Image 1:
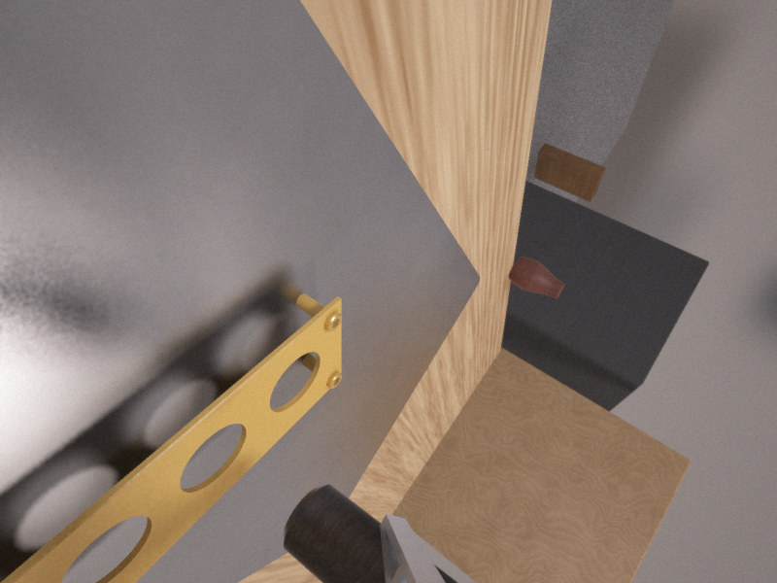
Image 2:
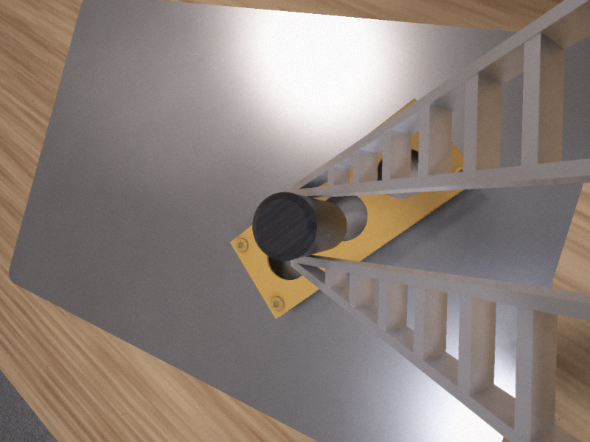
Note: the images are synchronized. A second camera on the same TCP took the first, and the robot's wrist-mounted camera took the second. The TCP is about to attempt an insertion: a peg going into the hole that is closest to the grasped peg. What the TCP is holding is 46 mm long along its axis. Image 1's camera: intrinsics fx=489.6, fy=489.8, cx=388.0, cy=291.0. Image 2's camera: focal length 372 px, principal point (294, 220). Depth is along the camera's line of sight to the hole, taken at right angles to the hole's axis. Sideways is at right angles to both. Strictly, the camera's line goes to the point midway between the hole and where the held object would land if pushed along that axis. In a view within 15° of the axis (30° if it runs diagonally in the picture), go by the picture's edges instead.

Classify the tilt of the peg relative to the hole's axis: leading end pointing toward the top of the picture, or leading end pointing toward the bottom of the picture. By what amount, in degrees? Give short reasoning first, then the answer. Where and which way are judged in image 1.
Leading end at (303, 511)
20 mm back along its center line: (364, 562)
If it were straight, that would be at (363, 564)
The difference has a component of 2.8 px toward the top of the picture
At about 4.52 px/mm, that's 2.8 / 4.52 = 0.6 mm
Its rear end leans asin(0.6 / 20) = 2° that way, so its leading end points toward the bottom of the picture
Answer: Down, 2 degrees
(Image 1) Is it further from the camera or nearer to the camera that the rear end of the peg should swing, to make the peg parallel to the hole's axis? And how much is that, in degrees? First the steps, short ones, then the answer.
If it were straight, the peg would be seen about 75° from end-on
It's seen about 72° from end-on
Its rear end leans 75 - 72 = 3° nearer to the camera, so its leading end points further from the camera
Answer: Further, 3 degrees
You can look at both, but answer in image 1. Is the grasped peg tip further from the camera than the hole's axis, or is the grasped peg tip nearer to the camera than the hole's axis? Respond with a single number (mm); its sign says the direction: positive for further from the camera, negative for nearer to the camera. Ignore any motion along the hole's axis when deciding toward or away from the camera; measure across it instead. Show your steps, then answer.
Image 1: leading end at (303, 511), hole at (215, 457)
Image 2: leading end at (323, 225), hole at (342, 216)
Let g be the gap along the axis, d the offset away from image 1's camera, and s the offset downward in image 1
s ≈ -4.7 mm
In image 1 it looks 26.5 mm out along the axis: 0.9 g + 0.44 d + 0.01 s = 26.5
In image 2 it looks 5.4 mm out along the axis: 0.23 g + 0.9 d - 0.37 s = 5.4
Solving: g = 31.4 mm, d = -4.0 mm
Answer: -4.0
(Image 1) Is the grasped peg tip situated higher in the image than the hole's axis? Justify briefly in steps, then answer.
Leading end at (303, 511), hole at (215, 457)
Gap along the axis ≈ 31.4 mm
Pushed straight in, it lands at (222, 440)
Its miss has a component of 18.3 px toward the top of the picture
Scale that way ≈ 3.88 px/mm
Offset = 18.3 / 3.88 = 4.7 mm
Answer: Yes
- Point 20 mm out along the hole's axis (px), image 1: (264, 502)
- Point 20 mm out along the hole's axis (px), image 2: (332, 212)
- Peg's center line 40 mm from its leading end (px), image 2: (288, 226)
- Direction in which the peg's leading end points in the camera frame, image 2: [0.32, 0.01, 0.95]
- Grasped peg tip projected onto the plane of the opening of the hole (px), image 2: (342, 229)
